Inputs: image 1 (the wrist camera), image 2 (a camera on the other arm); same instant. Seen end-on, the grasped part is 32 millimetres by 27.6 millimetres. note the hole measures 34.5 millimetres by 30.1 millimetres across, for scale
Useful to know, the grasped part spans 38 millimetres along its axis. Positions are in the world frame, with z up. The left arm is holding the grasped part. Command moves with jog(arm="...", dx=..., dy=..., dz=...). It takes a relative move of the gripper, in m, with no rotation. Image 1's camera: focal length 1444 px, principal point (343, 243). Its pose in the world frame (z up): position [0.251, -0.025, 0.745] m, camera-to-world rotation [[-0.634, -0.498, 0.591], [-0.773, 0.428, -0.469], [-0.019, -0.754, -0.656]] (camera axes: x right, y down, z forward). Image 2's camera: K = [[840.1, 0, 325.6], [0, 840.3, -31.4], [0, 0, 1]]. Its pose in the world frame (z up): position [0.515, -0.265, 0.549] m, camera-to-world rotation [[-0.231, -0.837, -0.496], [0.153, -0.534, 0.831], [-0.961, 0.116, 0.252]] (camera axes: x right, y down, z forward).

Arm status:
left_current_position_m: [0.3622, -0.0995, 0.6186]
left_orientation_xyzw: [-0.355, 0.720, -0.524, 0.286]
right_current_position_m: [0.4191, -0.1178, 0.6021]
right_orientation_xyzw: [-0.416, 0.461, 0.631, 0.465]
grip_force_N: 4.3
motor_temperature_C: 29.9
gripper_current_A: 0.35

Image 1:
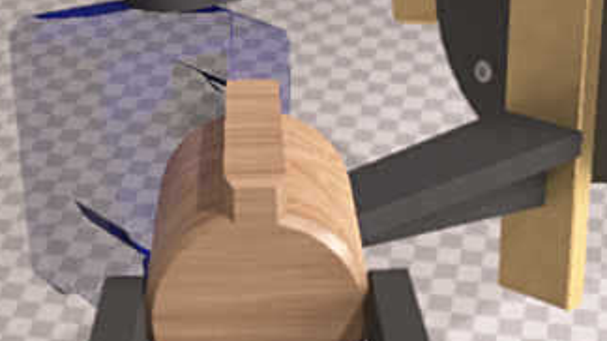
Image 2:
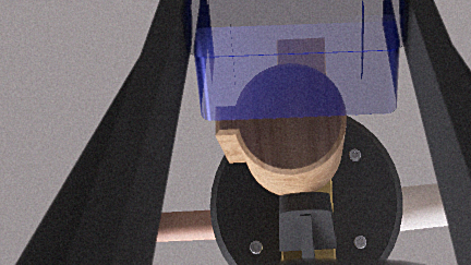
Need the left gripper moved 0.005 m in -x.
jog(arm="left", dx=-0.0050, dy=0.0000, dz=0.0000)
